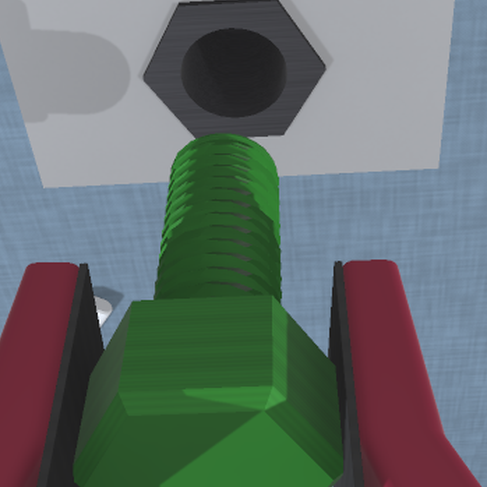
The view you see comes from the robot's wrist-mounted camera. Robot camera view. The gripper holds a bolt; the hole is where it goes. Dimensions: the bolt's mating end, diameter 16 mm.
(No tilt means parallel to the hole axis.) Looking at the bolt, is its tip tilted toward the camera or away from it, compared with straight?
away
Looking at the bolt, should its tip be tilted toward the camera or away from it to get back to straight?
toward
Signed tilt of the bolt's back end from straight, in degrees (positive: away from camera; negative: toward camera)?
-5°
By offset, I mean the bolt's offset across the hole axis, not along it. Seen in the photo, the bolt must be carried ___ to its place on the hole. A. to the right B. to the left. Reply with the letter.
A
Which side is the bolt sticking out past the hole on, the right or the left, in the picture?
left
